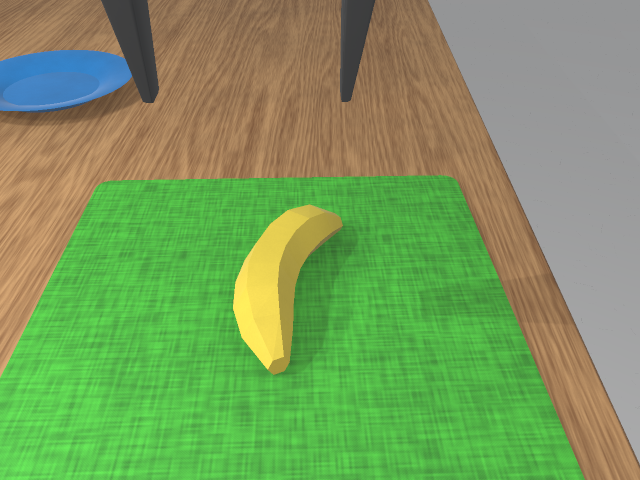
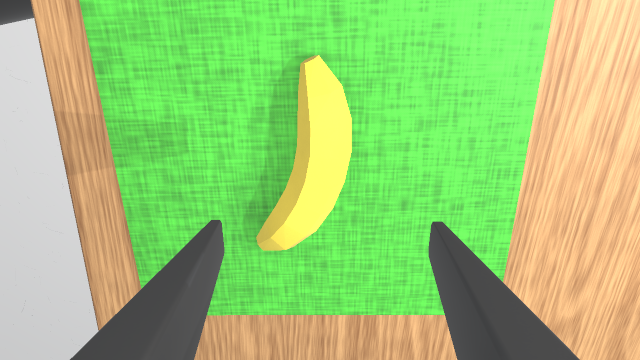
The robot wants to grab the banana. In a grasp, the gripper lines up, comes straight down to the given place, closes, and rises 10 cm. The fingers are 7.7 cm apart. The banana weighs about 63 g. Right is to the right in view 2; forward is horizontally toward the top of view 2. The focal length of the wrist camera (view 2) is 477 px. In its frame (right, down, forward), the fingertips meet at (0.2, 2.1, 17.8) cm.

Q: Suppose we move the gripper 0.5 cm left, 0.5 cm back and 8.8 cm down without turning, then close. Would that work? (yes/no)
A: no

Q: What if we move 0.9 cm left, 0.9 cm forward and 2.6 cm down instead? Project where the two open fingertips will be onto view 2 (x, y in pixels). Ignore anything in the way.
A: (212, 184) and (398, 185)

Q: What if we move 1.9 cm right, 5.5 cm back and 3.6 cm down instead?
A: (285, 293) and (442, 294)

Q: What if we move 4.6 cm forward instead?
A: (211, 117) and (443, 117)

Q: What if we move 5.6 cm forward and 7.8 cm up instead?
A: (106, 201) and (549, 203)
